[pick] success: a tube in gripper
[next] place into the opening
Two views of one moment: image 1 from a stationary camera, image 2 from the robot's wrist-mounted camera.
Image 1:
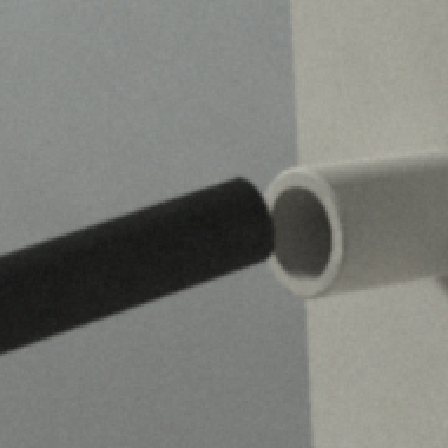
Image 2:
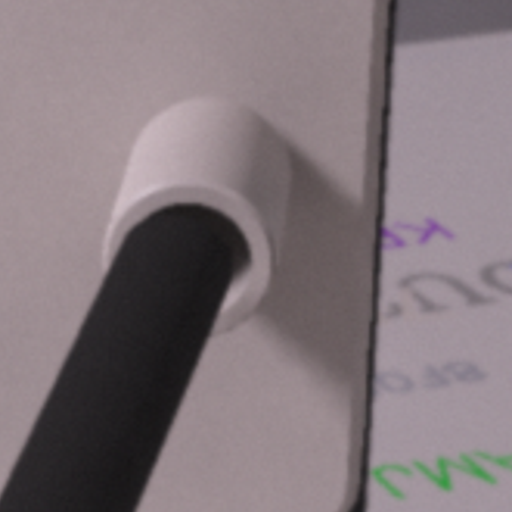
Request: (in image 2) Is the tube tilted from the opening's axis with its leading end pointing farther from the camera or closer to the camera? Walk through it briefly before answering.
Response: If it were straight, the tube would be seen about 22° from end-on
It's seen about 34° from end-on
Its back end leans 34 - 22 = 12° farther from the camera, so its leading end points closer to the camera
Answer: closer
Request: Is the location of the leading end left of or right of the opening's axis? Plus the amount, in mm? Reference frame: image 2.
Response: left, 0.8 mm
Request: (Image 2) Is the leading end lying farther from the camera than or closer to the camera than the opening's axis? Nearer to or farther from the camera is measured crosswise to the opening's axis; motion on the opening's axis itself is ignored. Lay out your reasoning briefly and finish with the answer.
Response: Image 2: leading end at (175, 264), opening at (188, 261)
Image 1: leading end at (249, 219), opening at (300, 234)
Let g be the gap along the axis, d the offset away from image 2's camera, and s the offset to the right in image 2
s ≈ -0.8 mm
In image 2 it looks 0.4 mm out along the axis: 0.37 g + 0.93 d = 0.4
In image 1 it looks 4.5 mm out along the axis: 0.76 g + 0.23 d - 0.6 s = 4.5
Solving: g = 5.9 mm, d = -1.9 mm
Answer: closer
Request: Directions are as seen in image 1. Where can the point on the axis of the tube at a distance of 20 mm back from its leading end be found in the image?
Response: (63, 283)
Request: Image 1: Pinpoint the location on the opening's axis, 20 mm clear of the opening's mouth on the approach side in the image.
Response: (131, 261)
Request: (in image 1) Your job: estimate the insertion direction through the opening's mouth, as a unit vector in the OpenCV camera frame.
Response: [0.70, -0.14, 0.70]
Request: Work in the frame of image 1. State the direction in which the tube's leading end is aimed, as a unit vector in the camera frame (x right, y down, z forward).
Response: [0.77, -0.30, 0.56]
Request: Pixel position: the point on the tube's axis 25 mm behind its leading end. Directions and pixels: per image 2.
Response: (86, 462)
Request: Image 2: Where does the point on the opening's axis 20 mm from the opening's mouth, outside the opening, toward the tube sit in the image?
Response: (162, 369)
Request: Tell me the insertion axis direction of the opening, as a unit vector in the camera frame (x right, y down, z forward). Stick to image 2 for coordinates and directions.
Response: [0.27, -0.40, 0.88]
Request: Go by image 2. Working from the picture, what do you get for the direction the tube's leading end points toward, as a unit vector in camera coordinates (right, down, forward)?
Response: [0.38, -0.54, 0.75]
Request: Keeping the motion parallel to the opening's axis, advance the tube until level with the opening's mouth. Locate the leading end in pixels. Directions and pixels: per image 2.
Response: (183, 235)
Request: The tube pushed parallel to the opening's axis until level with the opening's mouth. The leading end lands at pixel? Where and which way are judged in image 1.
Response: (296, 212)
